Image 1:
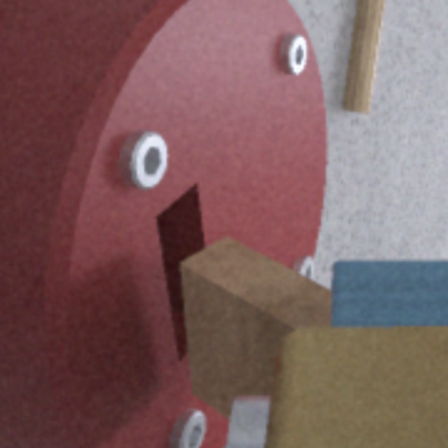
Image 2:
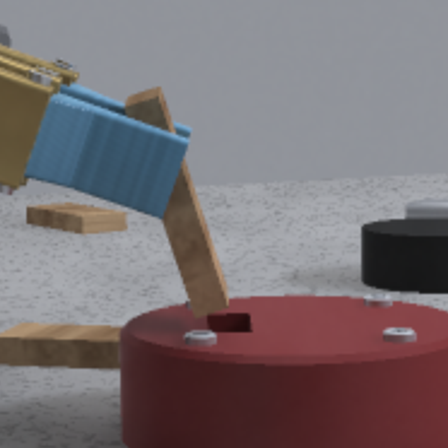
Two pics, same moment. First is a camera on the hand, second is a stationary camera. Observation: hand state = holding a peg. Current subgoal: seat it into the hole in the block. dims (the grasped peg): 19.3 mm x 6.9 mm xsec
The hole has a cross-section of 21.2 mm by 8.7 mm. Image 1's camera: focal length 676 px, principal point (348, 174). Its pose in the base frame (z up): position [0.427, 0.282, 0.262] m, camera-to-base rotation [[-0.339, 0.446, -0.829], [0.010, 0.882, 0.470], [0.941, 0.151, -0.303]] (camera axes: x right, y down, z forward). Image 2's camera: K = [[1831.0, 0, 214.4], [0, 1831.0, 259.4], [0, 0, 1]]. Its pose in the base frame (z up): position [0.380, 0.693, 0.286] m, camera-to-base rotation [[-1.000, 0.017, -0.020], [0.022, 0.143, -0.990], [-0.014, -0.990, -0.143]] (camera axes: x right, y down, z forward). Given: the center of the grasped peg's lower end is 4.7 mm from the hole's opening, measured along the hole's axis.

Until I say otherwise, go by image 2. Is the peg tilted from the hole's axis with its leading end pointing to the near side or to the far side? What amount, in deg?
3.1° to the far side
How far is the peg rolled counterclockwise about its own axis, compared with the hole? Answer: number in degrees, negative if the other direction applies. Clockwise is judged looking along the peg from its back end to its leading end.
-0.6
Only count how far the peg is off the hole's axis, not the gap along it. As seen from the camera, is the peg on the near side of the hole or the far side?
near
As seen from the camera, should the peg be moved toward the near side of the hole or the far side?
far
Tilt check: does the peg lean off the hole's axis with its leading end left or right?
Right
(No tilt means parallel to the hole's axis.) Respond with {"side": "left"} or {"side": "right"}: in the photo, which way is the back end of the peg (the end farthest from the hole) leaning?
{"side": "left"}
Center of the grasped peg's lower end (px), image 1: (209, 316)
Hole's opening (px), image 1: (188, 273)
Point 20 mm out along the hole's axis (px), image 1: (341, 308)
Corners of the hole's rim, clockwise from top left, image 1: (155, 217), (197, 181), (214, 320), (179, 363)
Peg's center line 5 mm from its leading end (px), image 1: (239, 335)
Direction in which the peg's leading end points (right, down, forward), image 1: [-0.80, -0.32, 0.52]
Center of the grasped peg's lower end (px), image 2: (211, 302)
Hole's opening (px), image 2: (229, 322)
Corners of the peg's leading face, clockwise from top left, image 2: (195, 297), (227, 286), (229, 307), (195, 318)
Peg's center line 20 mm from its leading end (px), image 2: (180, 208)
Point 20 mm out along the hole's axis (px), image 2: (228, 223)
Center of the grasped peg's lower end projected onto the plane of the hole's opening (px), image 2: (212, 325)
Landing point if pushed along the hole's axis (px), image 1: (175, 308)
